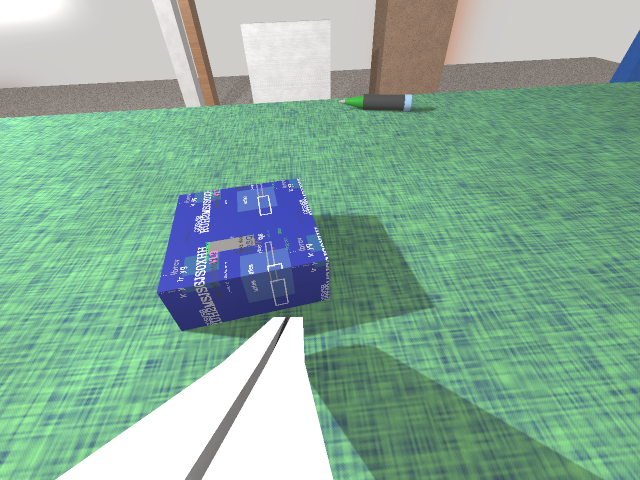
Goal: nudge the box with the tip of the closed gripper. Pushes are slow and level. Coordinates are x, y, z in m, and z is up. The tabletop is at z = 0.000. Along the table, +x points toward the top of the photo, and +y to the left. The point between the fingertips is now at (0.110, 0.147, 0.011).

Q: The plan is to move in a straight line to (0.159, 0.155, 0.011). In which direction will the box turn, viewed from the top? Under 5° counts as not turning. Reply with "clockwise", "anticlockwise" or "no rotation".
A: anticlockwise

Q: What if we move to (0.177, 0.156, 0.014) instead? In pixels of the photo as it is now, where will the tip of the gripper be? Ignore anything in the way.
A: (283, 231)

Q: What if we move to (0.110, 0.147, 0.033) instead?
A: (283, 303)

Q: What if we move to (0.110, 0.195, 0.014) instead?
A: (178, 331)
